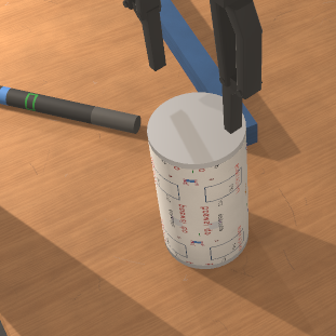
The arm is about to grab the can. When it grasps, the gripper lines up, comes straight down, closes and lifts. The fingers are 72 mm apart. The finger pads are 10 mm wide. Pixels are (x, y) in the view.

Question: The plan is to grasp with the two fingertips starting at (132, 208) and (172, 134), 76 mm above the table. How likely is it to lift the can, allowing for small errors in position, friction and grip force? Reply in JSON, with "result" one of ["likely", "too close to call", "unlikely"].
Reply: {"result": "unlikely"}
